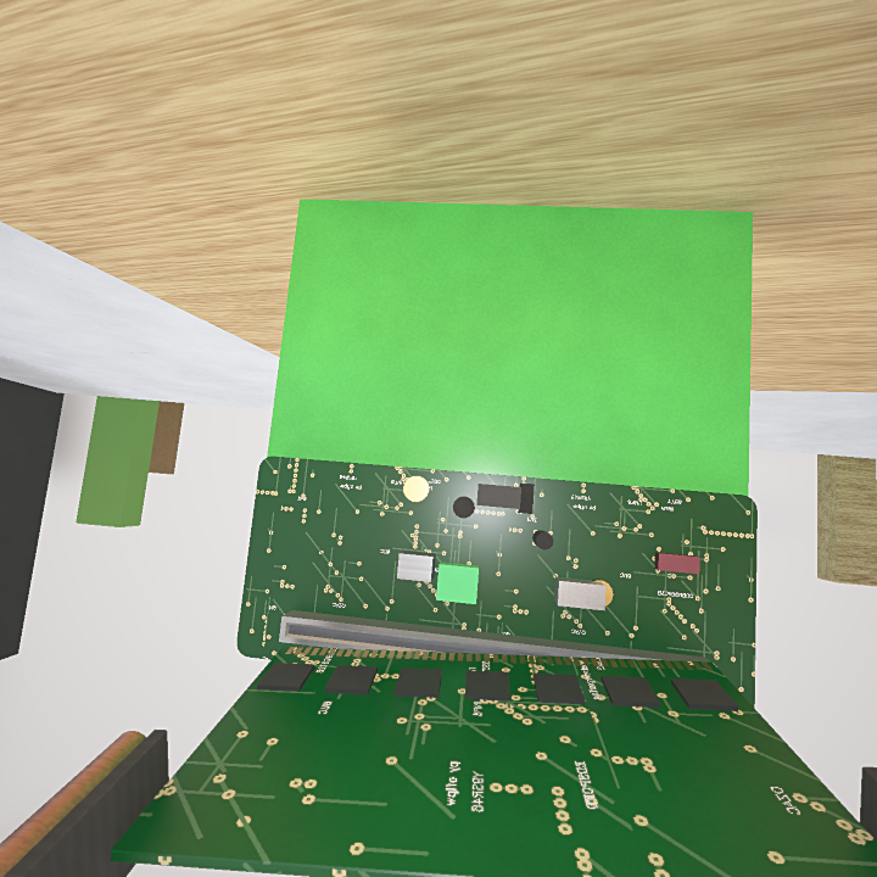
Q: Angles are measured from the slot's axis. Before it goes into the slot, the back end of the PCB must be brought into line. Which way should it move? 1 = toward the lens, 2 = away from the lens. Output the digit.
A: 1
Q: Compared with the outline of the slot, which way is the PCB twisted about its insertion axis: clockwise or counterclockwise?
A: It's twisted counterclockwise.
